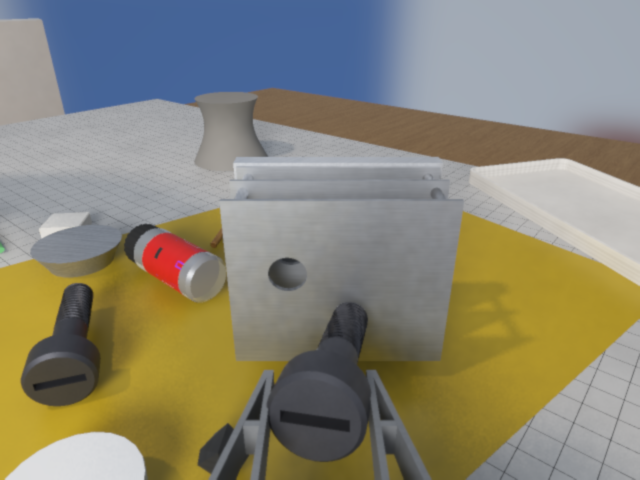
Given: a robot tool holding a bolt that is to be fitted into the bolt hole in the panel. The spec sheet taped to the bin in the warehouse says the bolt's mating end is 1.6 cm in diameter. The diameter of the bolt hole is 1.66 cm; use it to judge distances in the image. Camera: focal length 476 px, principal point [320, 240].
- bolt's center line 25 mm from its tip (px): [341, 344]
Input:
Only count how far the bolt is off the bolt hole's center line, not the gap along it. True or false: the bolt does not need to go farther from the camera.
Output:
True
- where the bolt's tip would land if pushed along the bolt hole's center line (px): [349, 312]
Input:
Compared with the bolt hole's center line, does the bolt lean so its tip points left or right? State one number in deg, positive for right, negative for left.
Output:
12
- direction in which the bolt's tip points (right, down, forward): [0.20, -0.26, 0.95]
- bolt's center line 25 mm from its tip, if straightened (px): [354, 356]
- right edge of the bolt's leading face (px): [366, 319]
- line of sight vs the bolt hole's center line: 32 degrees
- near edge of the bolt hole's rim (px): [287, 257]
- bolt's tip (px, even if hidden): [350, 318]
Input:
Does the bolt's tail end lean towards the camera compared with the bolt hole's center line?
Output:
yes
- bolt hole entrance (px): [287, 274]
